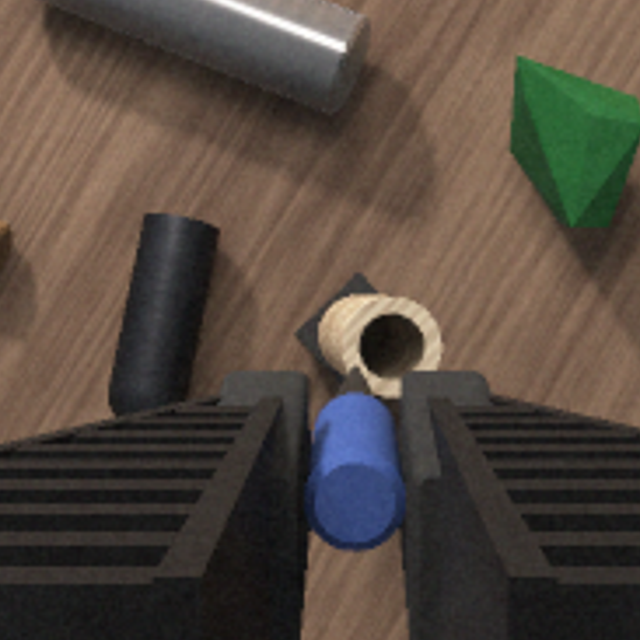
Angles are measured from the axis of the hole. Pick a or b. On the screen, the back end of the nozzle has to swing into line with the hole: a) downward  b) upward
b
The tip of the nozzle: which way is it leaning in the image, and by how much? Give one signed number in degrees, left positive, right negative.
-5°
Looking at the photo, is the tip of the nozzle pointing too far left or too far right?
It's pointing too far right.
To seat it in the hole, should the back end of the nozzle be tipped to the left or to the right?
right
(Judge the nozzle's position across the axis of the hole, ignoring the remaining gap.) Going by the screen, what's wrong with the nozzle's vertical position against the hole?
It's low
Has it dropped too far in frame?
Yes
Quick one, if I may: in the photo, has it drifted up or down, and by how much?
Down, 2.3 mm
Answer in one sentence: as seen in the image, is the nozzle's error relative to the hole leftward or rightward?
Its error is leftward.
